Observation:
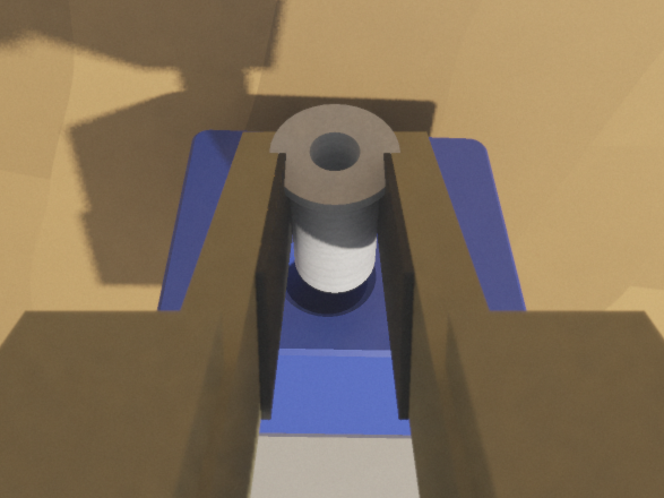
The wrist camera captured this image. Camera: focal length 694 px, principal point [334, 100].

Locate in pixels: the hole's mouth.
[326, 272]
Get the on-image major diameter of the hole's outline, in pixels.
84 px
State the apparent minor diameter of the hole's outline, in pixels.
71 px
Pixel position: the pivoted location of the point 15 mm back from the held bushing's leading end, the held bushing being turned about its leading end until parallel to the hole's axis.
[339, 201]
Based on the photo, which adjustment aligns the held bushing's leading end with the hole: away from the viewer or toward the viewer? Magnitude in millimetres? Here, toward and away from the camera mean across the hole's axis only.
away, 2.6 mm
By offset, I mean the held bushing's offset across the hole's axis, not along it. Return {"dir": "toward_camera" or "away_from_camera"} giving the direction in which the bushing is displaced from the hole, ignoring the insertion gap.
{"dir": "toward_camera"}
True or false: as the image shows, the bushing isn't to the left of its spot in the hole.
True
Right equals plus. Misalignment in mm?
1.3 mm
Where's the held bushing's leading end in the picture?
[334, 255]
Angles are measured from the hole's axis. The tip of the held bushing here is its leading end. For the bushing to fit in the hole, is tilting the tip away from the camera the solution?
No
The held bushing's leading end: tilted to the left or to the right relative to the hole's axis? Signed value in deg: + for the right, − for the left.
+3
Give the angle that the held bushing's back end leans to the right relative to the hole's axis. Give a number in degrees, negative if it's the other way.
-3
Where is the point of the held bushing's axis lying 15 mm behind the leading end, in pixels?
[334, 207]
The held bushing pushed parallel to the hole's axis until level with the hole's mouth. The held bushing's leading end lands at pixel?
[332, 284]
